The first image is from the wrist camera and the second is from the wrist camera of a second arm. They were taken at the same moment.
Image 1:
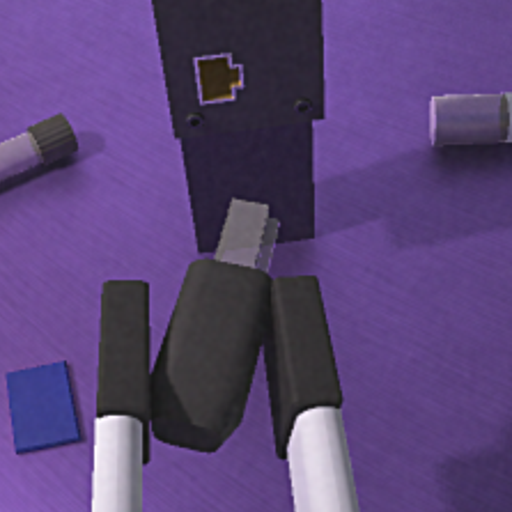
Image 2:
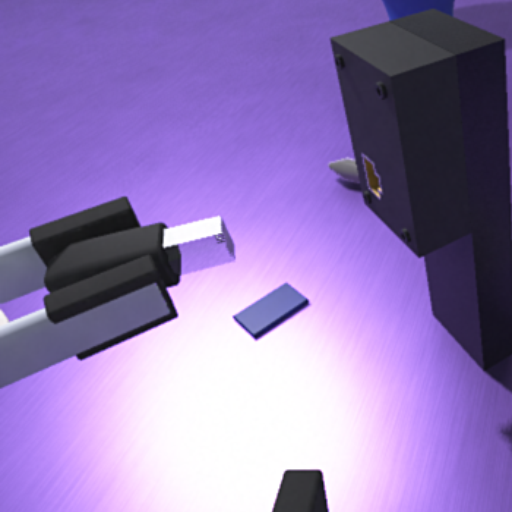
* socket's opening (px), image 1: (215, 79)
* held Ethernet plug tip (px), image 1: (248, 221)
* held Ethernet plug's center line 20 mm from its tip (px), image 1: (223, 310)
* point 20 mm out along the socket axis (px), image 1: (222, 136)
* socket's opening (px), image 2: (371, 176)
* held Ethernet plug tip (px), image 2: (228, 238)
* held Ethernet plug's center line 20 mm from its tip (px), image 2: (152, 258)
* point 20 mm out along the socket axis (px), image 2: (311, 200)
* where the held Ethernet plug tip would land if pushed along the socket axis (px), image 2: (375, 179)
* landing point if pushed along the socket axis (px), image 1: (227, 76)

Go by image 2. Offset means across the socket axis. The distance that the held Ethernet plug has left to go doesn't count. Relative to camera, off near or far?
Near

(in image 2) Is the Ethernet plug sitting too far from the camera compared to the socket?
No

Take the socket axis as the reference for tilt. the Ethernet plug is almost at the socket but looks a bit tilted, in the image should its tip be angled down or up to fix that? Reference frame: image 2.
its tip should be angled up.

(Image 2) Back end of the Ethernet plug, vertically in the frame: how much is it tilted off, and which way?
8°, up

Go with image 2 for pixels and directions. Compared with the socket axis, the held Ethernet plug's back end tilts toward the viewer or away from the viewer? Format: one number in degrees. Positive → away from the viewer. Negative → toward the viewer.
16

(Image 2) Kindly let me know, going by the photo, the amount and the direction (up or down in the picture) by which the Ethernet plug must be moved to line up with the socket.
Up, 1.2 mm

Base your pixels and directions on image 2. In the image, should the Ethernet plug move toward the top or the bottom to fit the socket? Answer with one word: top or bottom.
top

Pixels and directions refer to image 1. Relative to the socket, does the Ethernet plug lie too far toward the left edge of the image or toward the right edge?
It lies too far toward the right edge.
